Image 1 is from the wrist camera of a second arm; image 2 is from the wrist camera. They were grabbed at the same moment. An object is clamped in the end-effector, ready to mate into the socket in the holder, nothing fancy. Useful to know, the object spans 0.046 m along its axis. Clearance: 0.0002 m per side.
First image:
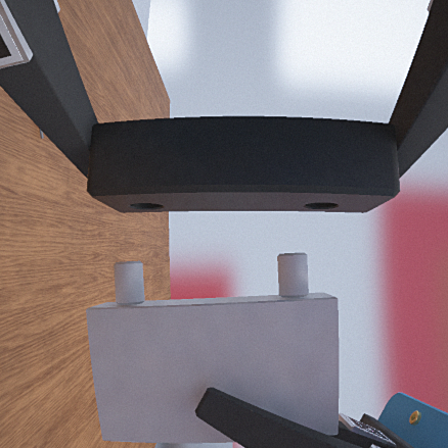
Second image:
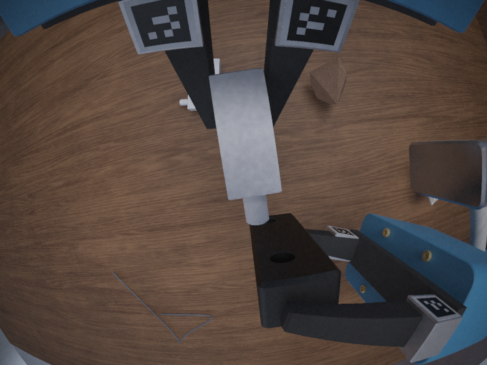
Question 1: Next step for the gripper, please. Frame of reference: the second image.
Tilt the object's tail end 2 deg to the right and 3 deg away from the viewer, pivoting on its leading end. Move the object 6.8 mm to the right and 5.8 mm toward the viewer. Then guide it straight in.
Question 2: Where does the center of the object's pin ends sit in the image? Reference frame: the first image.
x=208, y=257
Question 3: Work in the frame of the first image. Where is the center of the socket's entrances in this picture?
x=233, y=205
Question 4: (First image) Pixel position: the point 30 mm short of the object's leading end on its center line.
x=215, y=375
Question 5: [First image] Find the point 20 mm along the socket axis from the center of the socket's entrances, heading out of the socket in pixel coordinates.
x=233, y=291
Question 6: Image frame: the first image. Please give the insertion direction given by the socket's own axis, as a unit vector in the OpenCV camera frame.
[0.00, -1.00, 0.02]
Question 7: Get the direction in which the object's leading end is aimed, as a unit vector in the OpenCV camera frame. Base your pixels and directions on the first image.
[-0.05, -1.00, -0.03]
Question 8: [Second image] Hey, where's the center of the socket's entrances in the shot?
x=273, y=234
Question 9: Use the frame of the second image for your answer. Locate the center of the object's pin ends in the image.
x=254, y=205
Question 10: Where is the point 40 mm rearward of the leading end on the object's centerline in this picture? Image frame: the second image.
x=239, y=107
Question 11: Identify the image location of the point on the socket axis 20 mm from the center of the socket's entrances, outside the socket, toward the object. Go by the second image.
x=269, y=185
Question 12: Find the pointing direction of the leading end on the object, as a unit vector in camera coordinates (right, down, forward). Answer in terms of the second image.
[0.15, 0.97, 0.17]
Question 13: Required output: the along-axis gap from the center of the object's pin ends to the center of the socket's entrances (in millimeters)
11.7 mm
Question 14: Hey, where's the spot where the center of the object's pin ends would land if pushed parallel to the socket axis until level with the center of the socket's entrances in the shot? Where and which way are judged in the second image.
x=256, y=231
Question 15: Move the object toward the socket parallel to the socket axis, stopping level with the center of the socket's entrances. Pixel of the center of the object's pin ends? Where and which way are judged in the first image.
x=208, y=210
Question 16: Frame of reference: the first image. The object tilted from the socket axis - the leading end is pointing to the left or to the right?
left
